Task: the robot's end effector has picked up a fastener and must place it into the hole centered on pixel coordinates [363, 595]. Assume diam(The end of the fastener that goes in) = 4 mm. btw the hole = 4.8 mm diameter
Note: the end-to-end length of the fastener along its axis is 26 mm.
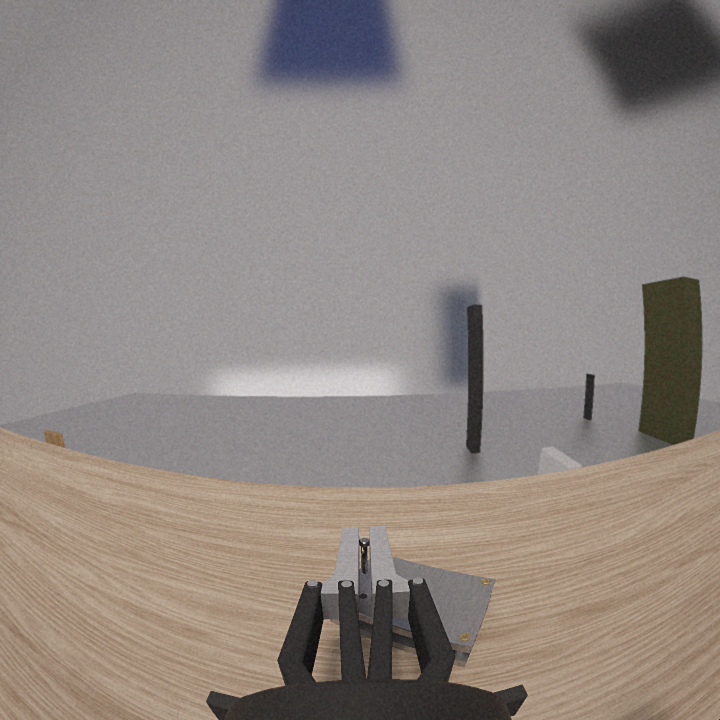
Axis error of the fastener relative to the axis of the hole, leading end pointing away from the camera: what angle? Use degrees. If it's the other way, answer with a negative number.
-3

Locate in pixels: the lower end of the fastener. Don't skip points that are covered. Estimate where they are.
(364, 572)

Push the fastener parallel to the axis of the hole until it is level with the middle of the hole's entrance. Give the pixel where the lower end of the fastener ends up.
(364, 582)

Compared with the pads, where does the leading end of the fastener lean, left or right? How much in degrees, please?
Left, 1°

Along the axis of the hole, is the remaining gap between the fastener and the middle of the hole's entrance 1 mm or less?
No

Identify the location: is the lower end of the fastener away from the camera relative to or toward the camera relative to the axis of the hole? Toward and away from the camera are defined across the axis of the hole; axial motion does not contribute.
Away

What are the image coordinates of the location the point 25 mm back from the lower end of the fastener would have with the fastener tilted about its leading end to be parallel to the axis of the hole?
(363, 542)

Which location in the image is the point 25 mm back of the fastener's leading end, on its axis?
(364, 541)
